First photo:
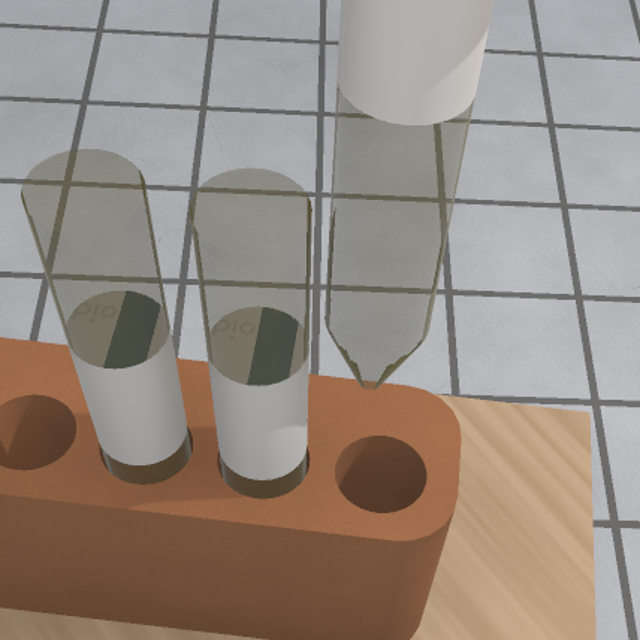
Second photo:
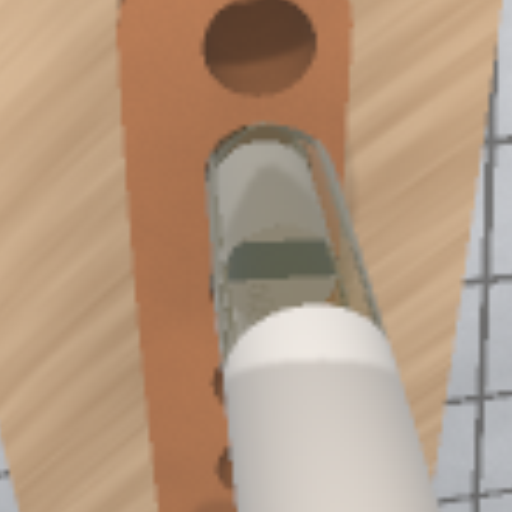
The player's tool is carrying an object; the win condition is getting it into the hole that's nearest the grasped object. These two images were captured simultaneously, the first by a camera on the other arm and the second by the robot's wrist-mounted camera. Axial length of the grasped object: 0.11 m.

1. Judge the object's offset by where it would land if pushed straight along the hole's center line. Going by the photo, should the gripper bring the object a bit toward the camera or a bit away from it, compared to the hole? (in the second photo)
A bit toward the camera, 3.6 mm.
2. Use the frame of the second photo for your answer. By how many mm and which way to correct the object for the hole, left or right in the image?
3.0 mm right
